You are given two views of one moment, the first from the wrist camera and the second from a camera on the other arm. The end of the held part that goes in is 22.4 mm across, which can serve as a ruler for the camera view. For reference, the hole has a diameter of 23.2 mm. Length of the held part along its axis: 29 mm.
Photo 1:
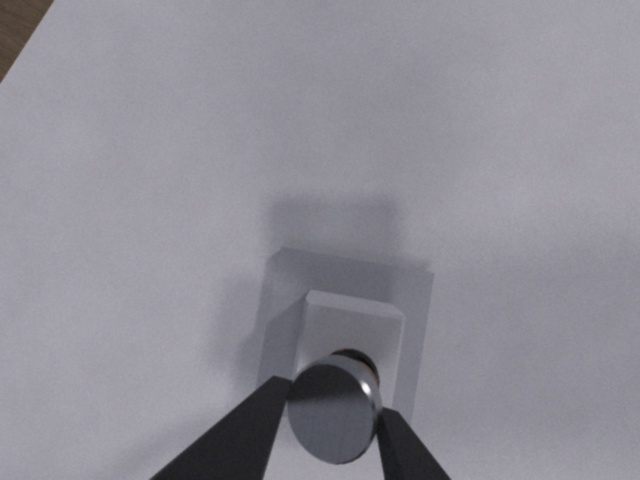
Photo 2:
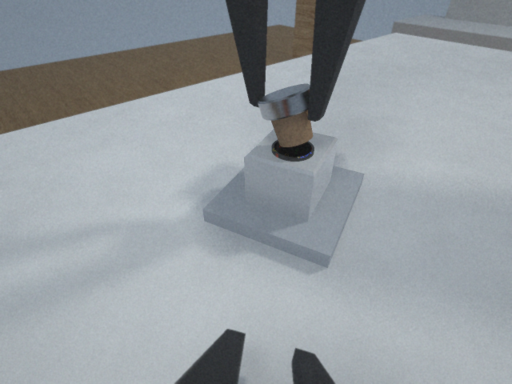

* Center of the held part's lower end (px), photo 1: (353, 386)
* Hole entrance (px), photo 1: (348, 381)
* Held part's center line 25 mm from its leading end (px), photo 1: (332, 407)
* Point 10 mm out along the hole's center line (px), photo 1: (350, 391)
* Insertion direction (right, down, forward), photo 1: [0.03, 0.05, 1.00]
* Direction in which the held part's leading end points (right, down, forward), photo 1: [0.38, 0.14, 0.91]
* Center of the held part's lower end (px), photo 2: (296, 140)
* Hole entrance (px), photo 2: (292, 147)
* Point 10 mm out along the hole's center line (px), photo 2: (294, 132)
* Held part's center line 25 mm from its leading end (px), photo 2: (285, 99)
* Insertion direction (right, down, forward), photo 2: [0.00, 0.79, 0.62]
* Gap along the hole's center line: 5 mm
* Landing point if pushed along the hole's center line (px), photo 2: (295, 147)
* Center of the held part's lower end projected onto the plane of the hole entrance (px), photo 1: (352, 381)
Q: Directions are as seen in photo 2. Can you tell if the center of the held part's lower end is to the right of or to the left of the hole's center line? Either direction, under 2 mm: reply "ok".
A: ok
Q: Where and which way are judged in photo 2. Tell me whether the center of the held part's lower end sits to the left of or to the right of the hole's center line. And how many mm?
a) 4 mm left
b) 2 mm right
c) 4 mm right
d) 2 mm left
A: b
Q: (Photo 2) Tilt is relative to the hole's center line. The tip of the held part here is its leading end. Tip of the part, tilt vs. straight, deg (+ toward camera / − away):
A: 9°
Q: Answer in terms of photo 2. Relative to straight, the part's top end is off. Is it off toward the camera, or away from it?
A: away
